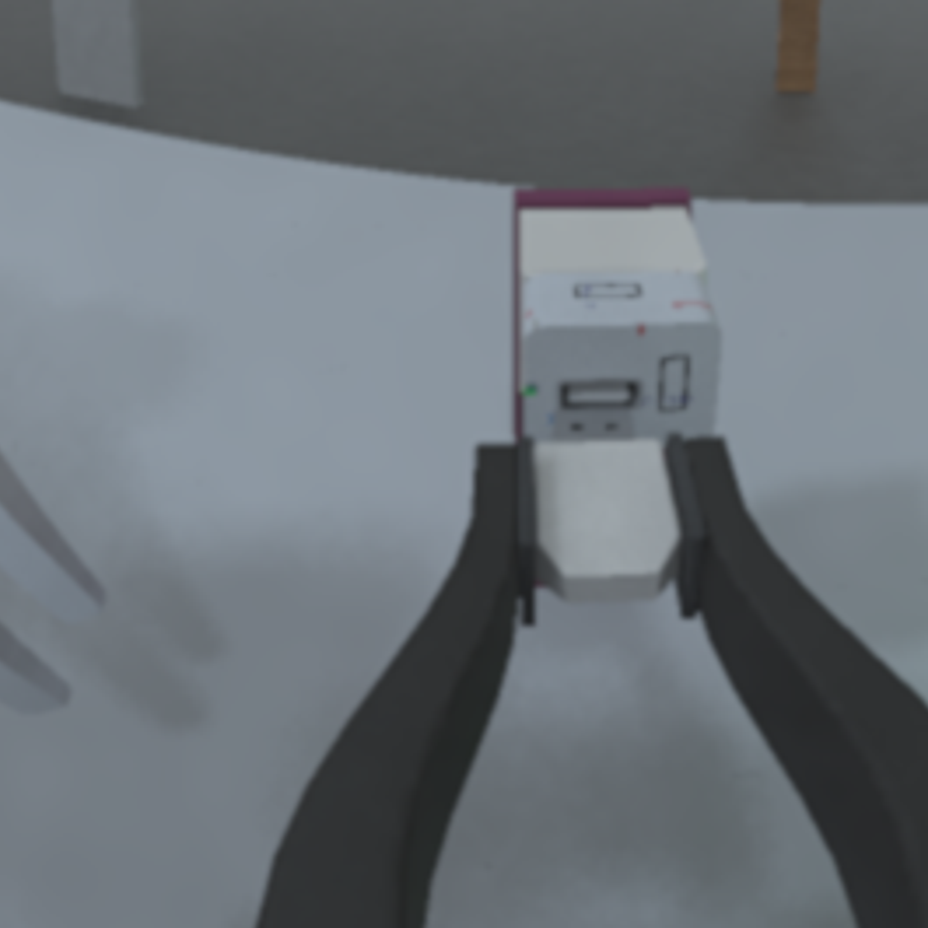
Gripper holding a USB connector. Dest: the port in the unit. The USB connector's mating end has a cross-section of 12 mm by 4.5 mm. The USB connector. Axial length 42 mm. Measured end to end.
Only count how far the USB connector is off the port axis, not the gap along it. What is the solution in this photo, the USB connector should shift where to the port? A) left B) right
B

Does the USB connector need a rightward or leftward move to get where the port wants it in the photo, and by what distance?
Rightward, 1.7 mm
